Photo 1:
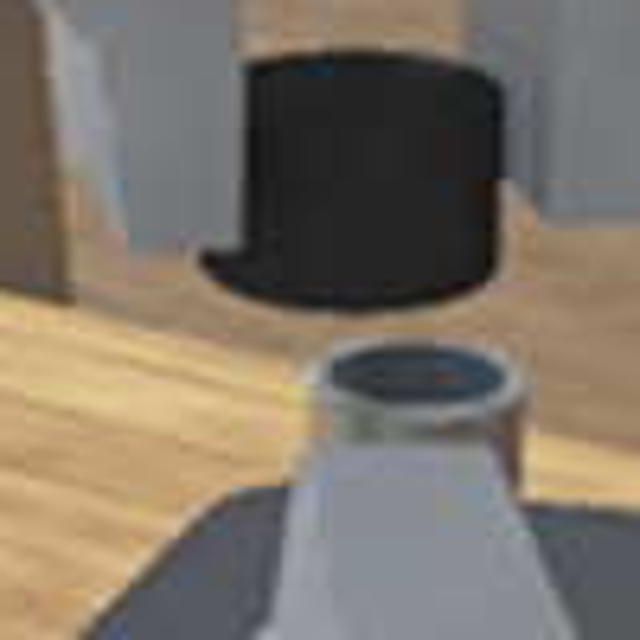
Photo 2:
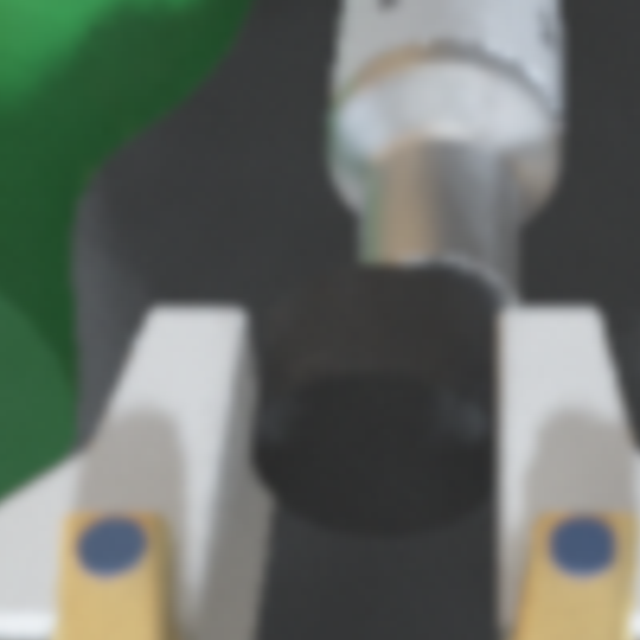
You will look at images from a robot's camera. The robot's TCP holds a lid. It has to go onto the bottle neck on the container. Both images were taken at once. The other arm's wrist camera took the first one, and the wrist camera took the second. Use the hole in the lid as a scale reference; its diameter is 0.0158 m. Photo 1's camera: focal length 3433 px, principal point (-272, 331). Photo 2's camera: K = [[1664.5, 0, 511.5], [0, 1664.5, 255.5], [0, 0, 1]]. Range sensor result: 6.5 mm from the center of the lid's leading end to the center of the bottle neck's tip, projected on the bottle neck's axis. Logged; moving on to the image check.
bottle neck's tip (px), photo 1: (416, 374)
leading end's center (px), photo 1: (348, 265)
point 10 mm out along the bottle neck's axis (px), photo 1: (421, 226)
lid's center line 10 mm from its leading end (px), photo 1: (351, 116)
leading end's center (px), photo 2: (385, 346)
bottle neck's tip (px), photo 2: (436, 318)
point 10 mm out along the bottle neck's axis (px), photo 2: (432, 406)
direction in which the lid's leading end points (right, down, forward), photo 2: [0.00, -0.68, 0.73]
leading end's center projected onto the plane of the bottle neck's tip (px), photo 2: (390, 290)
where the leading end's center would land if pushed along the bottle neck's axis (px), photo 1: (346, 360)
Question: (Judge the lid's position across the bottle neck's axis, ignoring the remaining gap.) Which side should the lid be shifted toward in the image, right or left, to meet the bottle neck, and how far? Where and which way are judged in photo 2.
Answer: Right, 4.0 mm
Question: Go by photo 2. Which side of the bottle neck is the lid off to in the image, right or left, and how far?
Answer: Left, 4.0 mm
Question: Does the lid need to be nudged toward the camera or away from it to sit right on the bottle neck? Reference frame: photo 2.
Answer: Away from it
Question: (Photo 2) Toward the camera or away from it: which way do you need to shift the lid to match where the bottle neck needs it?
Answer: Away
